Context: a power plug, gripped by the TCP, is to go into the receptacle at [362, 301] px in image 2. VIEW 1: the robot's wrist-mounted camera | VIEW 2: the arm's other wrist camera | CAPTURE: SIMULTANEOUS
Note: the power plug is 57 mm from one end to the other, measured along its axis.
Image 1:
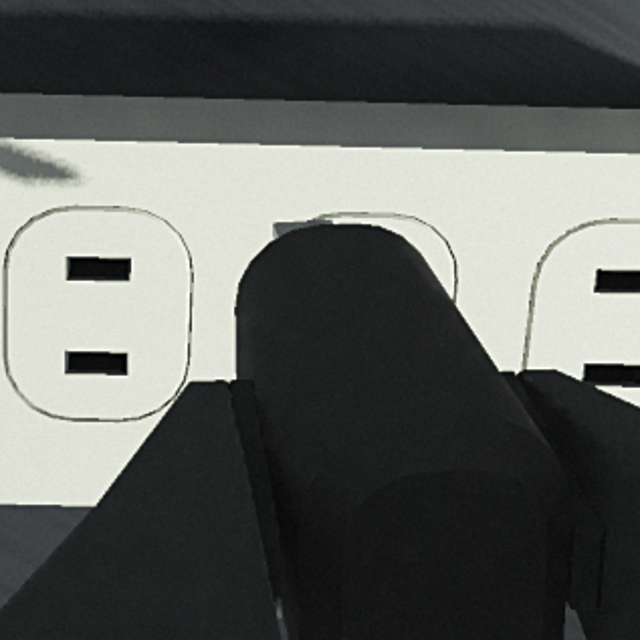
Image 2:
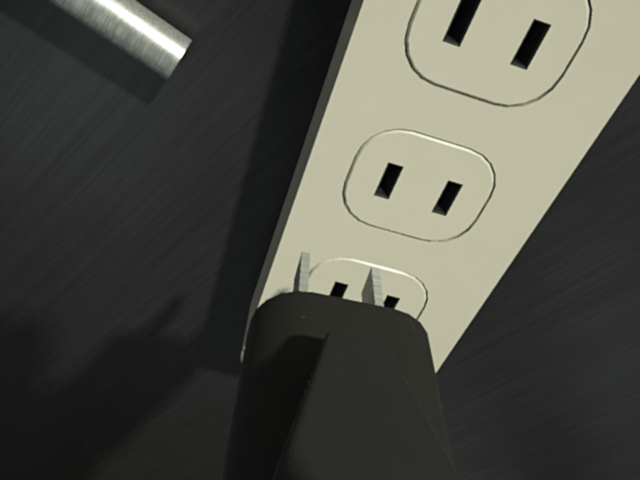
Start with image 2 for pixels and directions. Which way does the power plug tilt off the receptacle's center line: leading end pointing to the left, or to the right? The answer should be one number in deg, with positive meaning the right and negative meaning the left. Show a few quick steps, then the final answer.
Leading end at (336, 272)
10 mm back along its center line: (336, 309)
If it were straight, that would be at (335, 311)
The difference has a component of 1.1 px to the right
At about 6.03 px/mm, that's 1.1 / 6.03 = 0.2 mm
Its back end leans asin(0.2 / 10) = 1° that way, so its leading end points to the left
Answer: -1
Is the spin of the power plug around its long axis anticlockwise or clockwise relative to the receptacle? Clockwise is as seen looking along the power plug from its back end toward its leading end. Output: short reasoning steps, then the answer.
Across its leading end, its midline runs from (298, 264) to (374, 280)
Matched to the receptacle, that would run from (298, 262) to (373, 282)
So it's rolled about 4° anticlockwise
Answer: anticlockwise
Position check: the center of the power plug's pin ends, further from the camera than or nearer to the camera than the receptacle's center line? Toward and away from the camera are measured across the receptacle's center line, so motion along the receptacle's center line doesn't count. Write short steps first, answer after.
Image 2: leading end at (336, 272), receptacle at (362, 301)
Image 1: leading end at (301, 281), receptacle at (97, 316)
Let g be the gap along the axis, d the offset away from image 2's camera, and s the offset to the right in image 2
s ≈ -5.1 mm
In image 2 it looks -5.4 mm out along the axis: 0.69 g + 0.73 d + 0.02 s = -5.4
In image 1 it looks 21.6 mm across the axis (right is positive): -0.92 d + 0.38 s = 21.6
Solving: g = 19.4 mm, d = -25.6 mm
Answer: nearer
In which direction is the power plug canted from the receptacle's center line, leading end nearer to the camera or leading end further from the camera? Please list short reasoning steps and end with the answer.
Leading end at (336, 272)
10 mm back along its center line: (336, 309)
If it were straight, that would be at (335, 311)
The difference has a component of 2.2 px nearer to the camera
At about 4.37 px/mm, that's 2.2 / 4.37 = 0.5 mm
Its back end leans asin(0.5 / 10) = 3° that way, so its leading end points further from the camera
Answer: further
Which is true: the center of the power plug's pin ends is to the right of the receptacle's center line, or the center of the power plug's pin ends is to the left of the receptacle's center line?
left
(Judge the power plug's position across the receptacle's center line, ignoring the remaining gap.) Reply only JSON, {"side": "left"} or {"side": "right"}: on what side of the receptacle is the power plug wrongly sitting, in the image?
{"side": "left"}
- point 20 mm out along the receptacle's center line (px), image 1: (91, 393)
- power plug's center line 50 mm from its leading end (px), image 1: (418, 559)
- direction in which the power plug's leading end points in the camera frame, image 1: [-0.05, -0.28, 0.96]
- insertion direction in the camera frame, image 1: [0.00, -0.28, 0.96]
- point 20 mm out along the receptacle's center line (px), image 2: (364, 368)
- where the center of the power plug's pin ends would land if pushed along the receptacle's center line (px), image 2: (337, 211)
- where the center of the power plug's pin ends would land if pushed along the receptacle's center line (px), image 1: (282, 218)
